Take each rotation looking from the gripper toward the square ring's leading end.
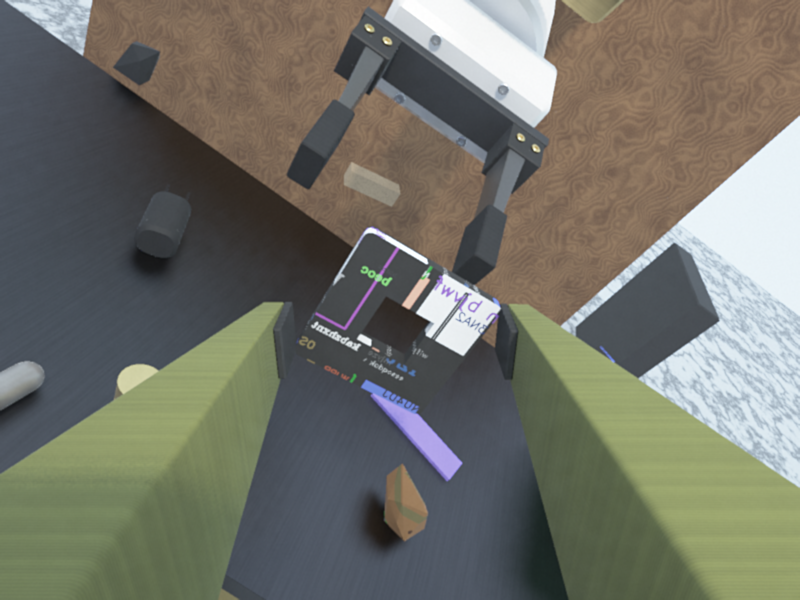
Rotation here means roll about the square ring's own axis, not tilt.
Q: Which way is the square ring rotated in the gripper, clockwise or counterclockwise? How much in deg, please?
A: 31° clockwise
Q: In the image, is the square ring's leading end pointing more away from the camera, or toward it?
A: Away
